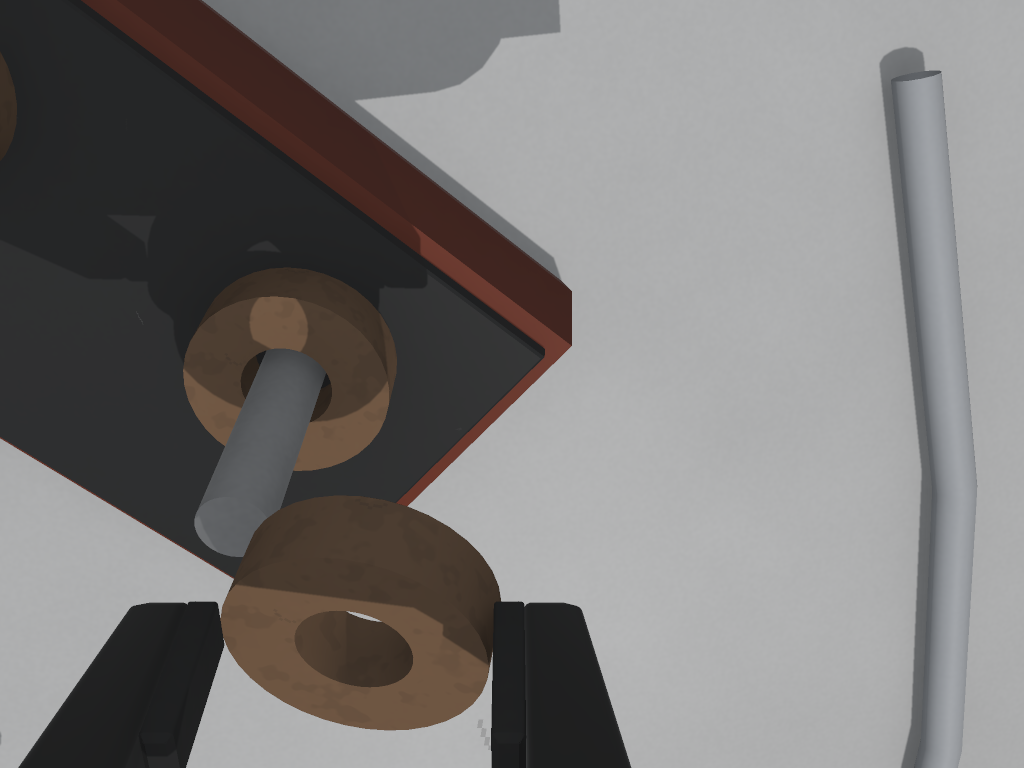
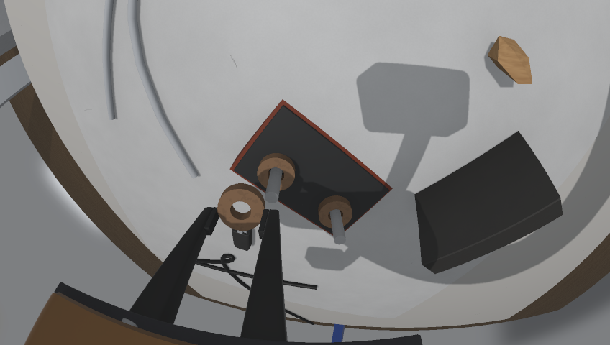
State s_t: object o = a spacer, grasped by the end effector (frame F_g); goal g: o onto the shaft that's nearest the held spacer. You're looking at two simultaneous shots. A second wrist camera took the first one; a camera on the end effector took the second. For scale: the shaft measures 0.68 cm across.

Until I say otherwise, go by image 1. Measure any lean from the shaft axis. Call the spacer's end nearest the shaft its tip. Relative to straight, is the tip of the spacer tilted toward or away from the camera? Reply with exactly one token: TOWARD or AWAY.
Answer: TOWARD
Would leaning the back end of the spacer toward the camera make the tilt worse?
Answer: No
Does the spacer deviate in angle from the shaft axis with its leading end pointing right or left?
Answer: Right
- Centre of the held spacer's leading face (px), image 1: [373, 585]
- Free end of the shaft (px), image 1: [232, 527]
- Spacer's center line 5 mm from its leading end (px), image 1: [359, 632]
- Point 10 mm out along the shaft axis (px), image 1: [202, 605]
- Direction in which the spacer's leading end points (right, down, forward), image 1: [0.15, -0.64, 0.76]
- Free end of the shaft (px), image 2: [271, 197]
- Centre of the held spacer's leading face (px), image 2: [242, 204]
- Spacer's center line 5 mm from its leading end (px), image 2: [241, 209]
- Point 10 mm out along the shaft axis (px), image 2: [269, 209]
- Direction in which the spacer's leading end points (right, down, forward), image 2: [-0.11, -0.35, 0.93]
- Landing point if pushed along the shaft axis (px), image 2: [244, 196]
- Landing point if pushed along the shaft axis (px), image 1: [383, 536]
